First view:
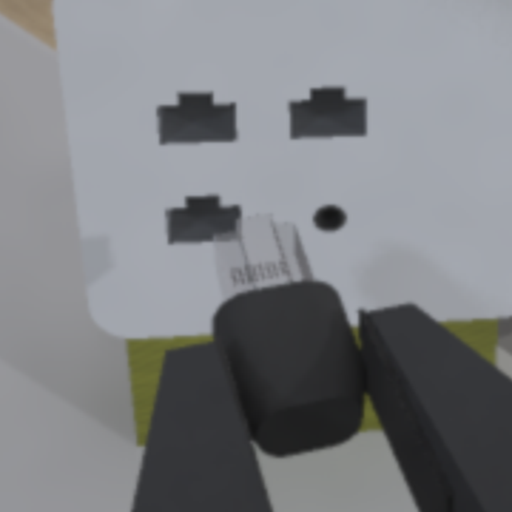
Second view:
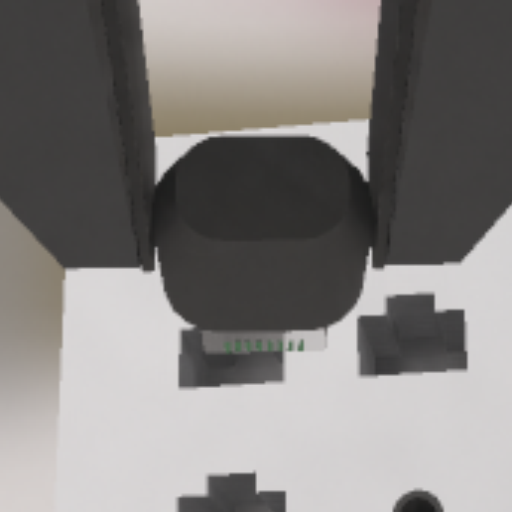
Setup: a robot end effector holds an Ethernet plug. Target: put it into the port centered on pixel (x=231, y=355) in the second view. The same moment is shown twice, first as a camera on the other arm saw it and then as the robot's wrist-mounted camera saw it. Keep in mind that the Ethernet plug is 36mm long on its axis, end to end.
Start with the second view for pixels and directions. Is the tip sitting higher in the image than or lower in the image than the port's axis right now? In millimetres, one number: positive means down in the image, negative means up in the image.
5
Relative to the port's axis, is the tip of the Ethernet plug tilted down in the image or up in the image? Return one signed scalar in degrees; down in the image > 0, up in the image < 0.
-3
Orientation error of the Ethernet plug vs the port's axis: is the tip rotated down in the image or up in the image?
up
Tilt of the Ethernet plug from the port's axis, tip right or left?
left
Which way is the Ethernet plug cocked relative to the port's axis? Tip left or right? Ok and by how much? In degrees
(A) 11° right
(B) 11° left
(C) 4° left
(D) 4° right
B
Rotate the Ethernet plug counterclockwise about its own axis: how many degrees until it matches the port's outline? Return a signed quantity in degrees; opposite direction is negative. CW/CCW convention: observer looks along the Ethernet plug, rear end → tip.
0
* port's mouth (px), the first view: (197, 123)
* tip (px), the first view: (254, 244)
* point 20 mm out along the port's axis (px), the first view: (192, 198)
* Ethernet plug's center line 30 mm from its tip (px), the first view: (300, 395)
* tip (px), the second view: (264, 319)
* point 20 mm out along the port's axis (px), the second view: (189, 294)
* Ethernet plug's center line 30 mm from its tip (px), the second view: (262, 212)
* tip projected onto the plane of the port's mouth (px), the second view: (308, 392)
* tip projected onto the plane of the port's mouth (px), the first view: (254, 148)
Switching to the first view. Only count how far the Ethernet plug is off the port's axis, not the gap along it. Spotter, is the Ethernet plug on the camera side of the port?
No
